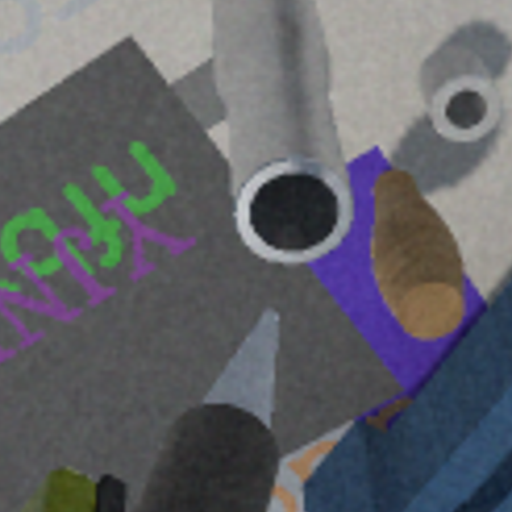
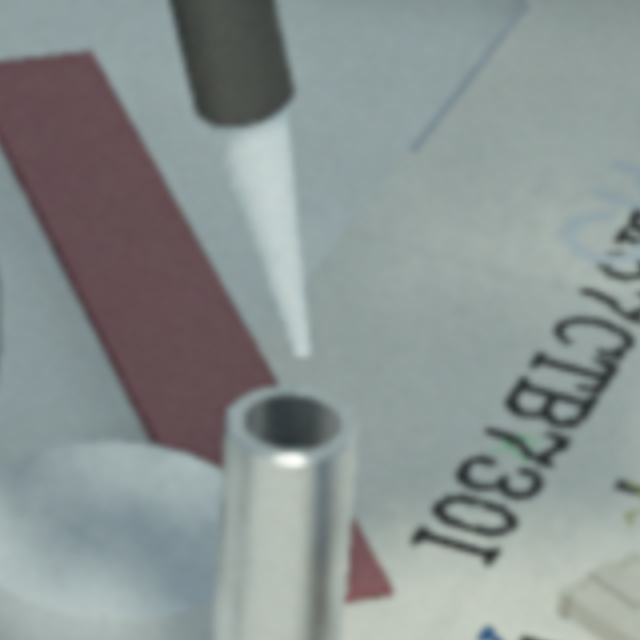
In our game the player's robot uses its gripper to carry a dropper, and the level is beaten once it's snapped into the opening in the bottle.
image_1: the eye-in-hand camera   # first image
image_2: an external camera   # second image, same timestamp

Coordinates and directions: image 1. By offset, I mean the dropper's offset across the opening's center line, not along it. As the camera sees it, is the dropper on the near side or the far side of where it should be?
the far side
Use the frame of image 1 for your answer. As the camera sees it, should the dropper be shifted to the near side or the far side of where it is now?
the near side
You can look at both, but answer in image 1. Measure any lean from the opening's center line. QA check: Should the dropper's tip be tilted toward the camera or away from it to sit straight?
The tip should be tilted 10° toward the camera.
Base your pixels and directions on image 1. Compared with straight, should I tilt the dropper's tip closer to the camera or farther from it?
Closer to the camera.
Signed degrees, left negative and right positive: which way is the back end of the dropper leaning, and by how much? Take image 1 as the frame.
-10°
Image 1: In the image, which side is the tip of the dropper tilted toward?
Right
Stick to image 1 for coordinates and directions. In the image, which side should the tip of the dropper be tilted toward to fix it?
Left
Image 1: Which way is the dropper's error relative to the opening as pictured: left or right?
Left
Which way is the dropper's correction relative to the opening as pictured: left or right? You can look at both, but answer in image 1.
Right
